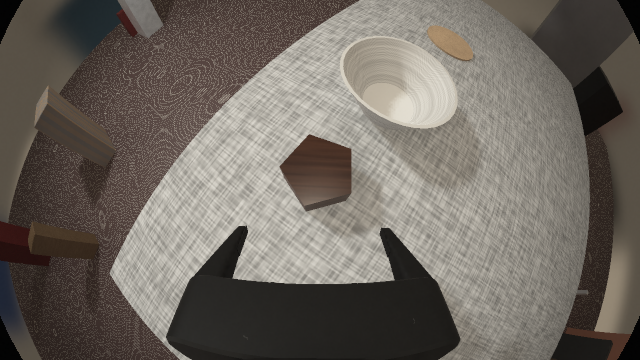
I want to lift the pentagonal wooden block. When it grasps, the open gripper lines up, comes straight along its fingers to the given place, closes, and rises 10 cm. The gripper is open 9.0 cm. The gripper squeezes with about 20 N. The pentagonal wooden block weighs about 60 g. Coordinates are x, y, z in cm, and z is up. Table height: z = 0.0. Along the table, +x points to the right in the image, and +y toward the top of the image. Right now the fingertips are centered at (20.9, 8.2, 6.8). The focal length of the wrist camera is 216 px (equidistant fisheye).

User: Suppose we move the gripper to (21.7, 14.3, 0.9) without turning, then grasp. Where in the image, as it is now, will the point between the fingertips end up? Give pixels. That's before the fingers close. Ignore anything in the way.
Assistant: (322, 171)

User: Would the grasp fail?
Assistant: No
